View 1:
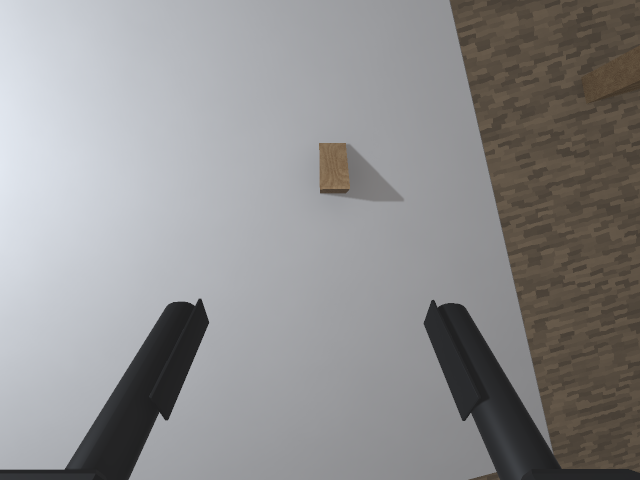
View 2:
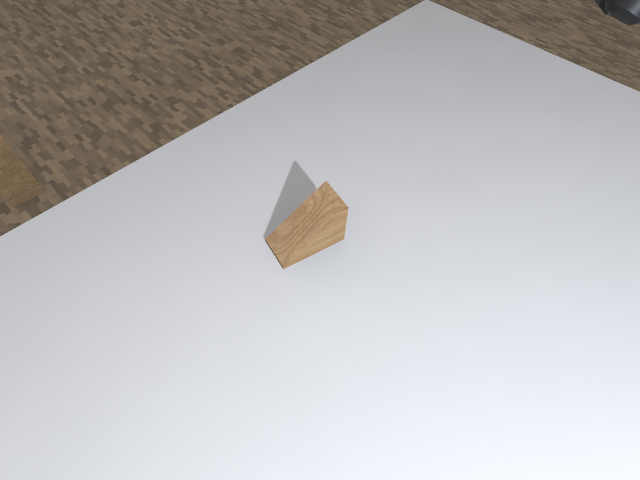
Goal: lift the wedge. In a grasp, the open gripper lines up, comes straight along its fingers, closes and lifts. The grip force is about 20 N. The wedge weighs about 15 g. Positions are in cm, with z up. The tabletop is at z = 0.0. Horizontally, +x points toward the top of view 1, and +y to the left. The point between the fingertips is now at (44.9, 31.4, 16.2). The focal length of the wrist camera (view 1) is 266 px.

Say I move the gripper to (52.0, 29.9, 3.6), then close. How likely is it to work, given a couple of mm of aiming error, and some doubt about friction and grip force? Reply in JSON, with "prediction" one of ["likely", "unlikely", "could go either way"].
{"prediction": "could go either way"}

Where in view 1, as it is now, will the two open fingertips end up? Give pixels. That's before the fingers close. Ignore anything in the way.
(282, 181) and (386, 182)
